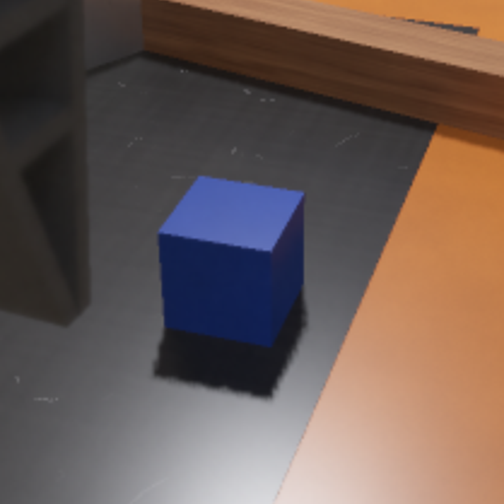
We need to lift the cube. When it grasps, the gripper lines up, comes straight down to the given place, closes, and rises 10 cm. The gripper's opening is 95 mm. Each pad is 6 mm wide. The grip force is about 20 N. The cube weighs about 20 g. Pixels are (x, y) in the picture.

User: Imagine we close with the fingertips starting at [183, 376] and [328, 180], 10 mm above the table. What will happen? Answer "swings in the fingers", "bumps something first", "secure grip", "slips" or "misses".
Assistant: secure grip
